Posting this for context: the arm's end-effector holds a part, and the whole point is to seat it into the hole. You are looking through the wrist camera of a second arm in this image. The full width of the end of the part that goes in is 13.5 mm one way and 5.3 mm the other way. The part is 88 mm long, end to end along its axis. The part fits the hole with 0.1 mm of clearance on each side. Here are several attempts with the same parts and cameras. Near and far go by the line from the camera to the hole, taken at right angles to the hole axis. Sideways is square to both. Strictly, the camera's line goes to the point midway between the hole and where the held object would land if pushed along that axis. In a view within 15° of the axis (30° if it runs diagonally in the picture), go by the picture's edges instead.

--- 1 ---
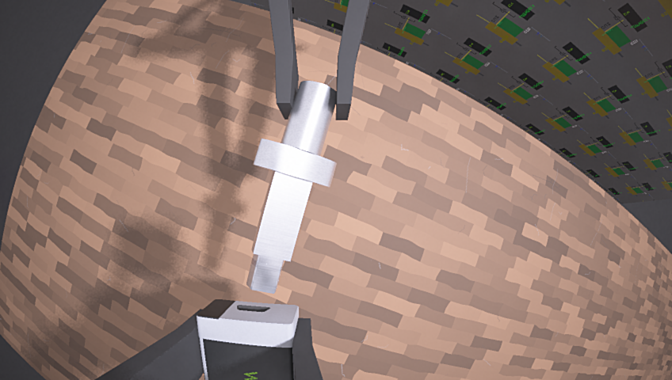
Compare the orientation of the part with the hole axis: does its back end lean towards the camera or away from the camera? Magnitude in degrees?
Towards, 4°

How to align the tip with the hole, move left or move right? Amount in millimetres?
Left, 4.4 mm

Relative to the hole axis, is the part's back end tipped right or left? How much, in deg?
Right, 14°
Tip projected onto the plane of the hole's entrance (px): (262, 309)
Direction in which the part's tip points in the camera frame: [-0.27, 0.96, -0.04]

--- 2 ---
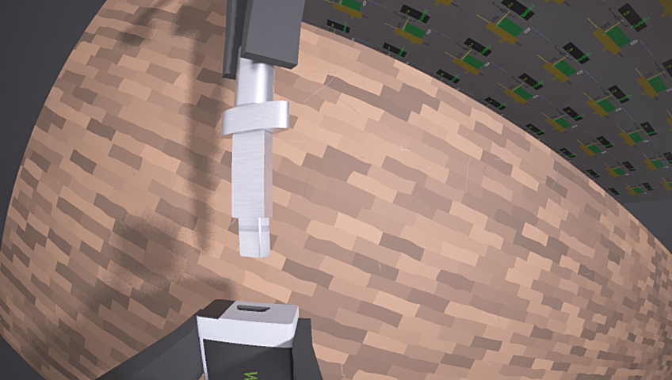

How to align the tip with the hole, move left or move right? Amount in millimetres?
Left, 0.9 mm

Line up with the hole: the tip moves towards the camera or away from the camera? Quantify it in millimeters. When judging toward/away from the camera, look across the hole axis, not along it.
Away, 4.6 mm

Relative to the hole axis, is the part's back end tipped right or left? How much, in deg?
Left, 2°
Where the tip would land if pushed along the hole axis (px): (254, 312)
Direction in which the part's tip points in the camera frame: [0.02, 1.00, -0.04]

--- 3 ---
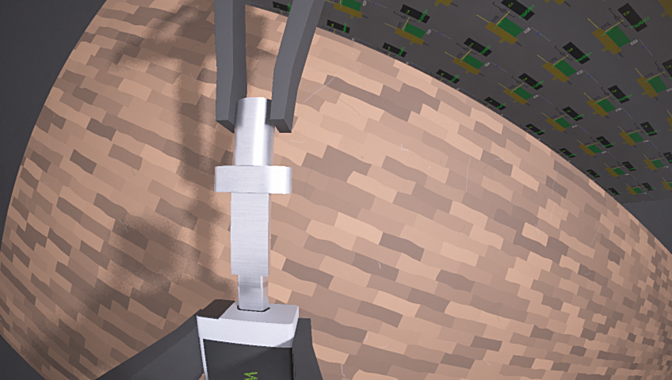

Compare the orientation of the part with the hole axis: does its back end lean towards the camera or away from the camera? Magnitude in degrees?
0°

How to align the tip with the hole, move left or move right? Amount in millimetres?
0.0 mm

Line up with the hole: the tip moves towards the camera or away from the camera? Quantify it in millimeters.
0.0 mm

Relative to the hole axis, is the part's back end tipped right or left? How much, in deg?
0°
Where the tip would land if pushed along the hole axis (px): (252, 308)
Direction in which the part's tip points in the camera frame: [-0.02, 1.00, -0.05]

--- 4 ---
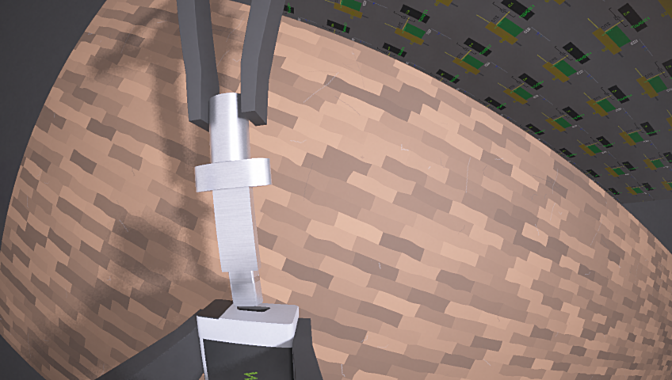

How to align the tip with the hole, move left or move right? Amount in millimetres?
Right, 2.2 mm

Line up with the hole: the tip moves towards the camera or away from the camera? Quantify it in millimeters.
Away, 0.3 mm

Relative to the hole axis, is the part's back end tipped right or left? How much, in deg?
Left, 7°
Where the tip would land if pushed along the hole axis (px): (247, 308)
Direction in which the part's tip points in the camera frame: [0.10, 1.00, -0.02]

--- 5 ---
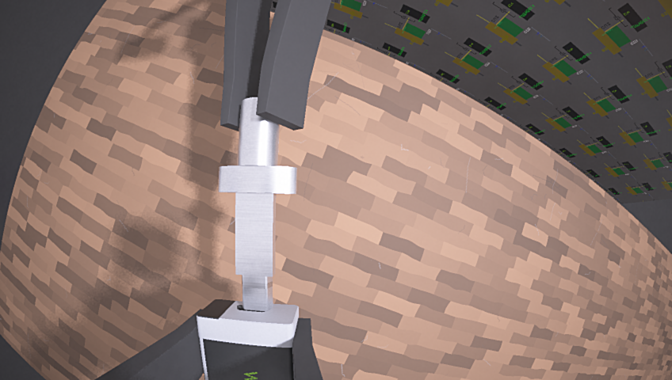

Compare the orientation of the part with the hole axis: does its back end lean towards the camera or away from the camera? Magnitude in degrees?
0°

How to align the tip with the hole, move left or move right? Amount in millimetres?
Left, 1.9 mm

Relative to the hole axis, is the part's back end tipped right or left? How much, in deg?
0°
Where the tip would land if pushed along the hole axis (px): (256, 308)
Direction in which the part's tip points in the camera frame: [-0.02, 1.00, -0.05]

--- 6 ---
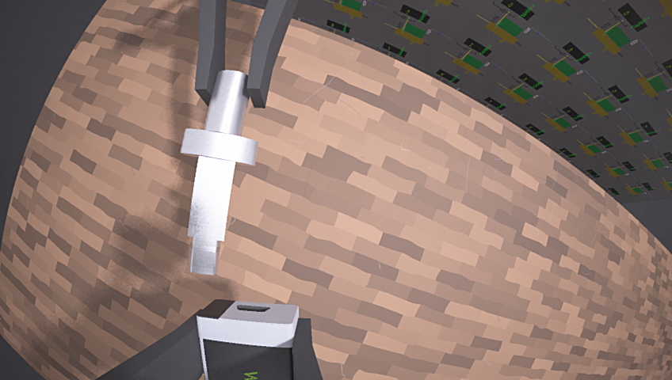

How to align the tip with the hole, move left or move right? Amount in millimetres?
Right, 21.1 mm

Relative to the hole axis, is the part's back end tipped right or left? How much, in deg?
Right, 7°
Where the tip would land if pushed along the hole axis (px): (204, 303)
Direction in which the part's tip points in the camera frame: [-0.14, 0.99, -0.08]

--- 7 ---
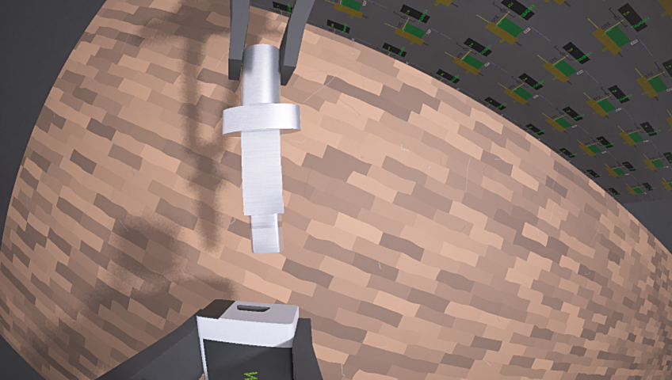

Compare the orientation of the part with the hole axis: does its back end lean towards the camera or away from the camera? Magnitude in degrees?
Away, 3°

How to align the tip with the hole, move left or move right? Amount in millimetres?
Left, 6.7 mm

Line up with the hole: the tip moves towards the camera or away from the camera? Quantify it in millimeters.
Away, 3.9 mm

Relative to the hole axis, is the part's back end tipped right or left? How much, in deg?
Left, 5°
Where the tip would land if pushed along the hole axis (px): (268, 311)
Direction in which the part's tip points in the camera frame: [0.07, 1.00, -0.07]

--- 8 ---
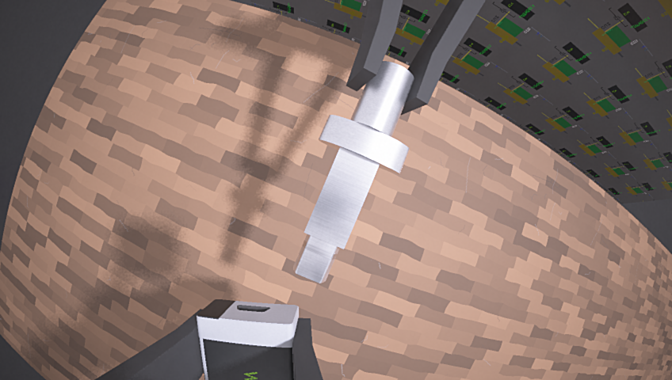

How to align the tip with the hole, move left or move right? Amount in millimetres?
Left, 22.7 mm

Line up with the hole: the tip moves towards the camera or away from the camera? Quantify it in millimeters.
Away, 13.5 mm

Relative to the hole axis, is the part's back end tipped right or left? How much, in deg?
Right, 21°
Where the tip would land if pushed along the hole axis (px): (308, 320)
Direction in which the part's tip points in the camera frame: [-0.39, 0.92, -0.05]
